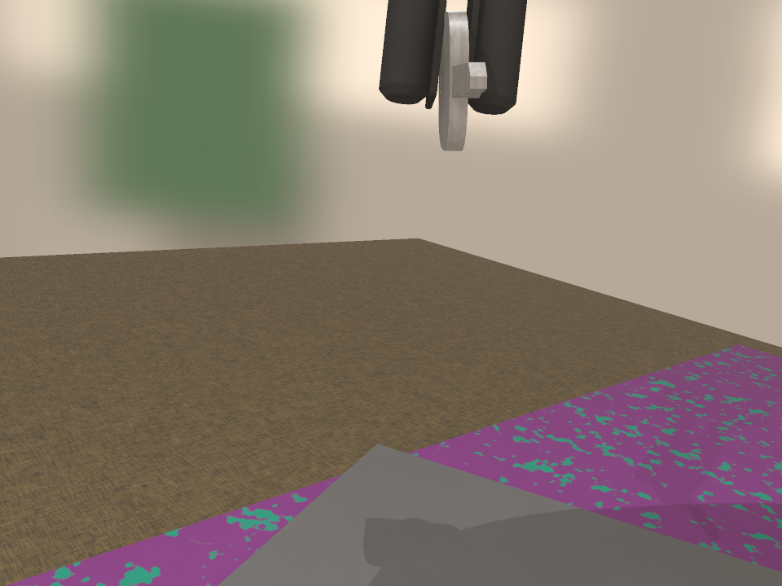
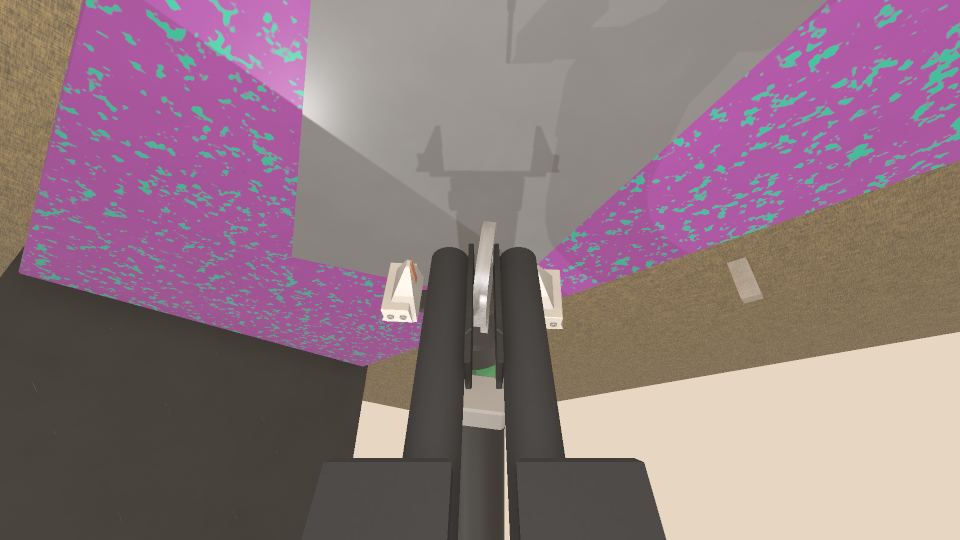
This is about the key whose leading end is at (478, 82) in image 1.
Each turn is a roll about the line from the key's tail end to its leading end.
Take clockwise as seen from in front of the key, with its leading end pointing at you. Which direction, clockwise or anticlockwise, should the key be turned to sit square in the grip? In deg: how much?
7° clockwise
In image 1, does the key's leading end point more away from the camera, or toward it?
toward
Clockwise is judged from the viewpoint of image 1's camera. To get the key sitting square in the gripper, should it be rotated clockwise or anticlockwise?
clockwise
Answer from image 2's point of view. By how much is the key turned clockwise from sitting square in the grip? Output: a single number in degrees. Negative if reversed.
7
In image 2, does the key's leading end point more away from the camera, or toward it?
away
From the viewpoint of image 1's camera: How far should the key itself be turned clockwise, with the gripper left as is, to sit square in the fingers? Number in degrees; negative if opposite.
7
